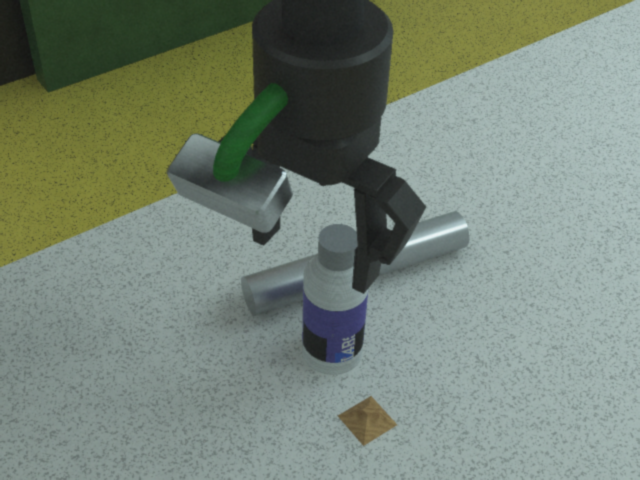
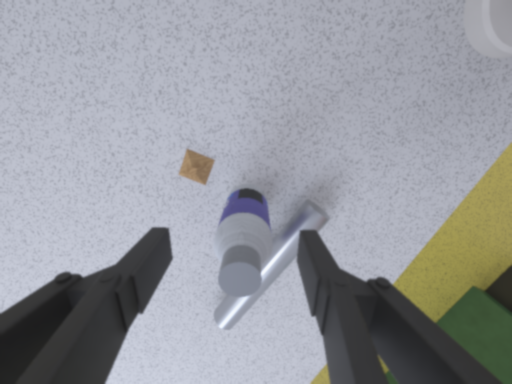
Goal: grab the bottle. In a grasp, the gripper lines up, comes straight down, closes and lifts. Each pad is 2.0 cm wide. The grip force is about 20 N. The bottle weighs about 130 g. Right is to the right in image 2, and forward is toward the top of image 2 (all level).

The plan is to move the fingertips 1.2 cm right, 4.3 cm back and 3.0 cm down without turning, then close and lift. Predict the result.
It's held firmly, and lifts cleanly.

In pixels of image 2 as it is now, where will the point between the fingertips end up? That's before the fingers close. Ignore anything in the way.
[257, 271]
